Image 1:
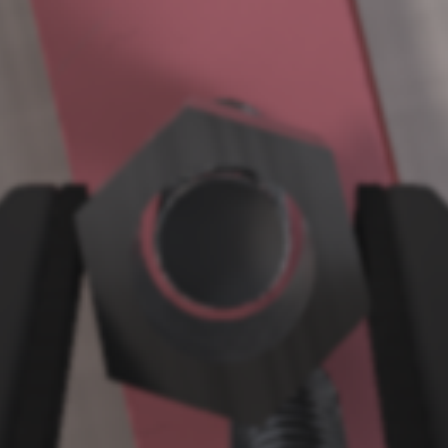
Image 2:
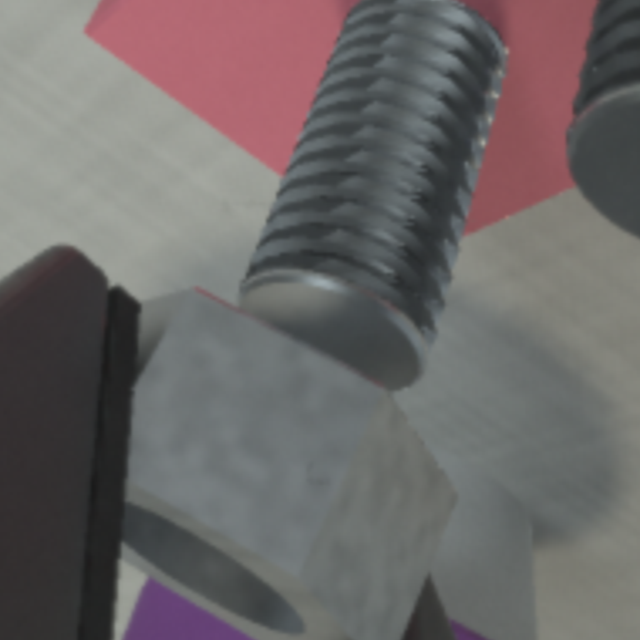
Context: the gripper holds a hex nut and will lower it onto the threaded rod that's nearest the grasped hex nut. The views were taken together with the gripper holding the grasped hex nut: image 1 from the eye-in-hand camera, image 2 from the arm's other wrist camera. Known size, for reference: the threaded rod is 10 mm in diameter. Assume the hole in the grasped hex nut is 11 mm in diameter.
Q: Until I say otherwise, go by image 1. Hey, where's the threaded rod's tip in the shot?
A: [221, 243]
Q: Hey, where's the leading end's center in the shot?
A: [222, 232]
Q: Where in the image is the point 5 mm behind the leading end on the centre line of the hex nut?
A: [222, 248]
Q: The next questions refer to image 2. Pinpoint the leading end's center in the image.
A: [280, 393]
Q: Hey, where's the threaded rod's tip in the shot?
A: [327, 340]
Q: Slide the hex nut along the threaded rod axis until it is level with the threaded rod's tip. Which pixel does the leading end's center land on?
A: [297, 343]
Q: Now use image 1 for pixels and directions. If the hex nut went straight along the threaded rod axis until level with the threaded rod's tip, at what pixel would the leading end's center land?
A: [222, 216]
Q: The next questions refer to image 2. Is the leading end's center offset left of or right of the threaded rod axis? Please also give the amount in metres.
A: left, 0.0013 m
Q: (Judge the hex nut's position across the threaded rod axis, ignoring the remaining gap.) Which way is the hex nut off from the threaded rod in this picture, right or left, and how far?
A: Left, 1.3 mm
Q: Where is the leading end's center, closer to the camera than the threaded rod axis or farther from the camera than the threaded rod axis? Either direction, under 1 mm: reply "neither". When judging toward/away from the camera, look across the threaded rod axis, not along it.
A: farther
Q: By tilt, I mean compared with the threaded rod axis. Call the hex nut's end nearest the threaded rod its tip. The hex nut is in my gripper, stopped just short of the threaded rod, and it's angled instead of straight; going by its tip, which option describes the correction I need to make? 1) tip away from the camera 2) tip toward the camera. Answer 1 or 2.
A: 1
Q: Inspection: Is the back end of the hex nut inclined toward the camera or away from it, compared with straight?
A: The back end is inclined 8° away from the camera.
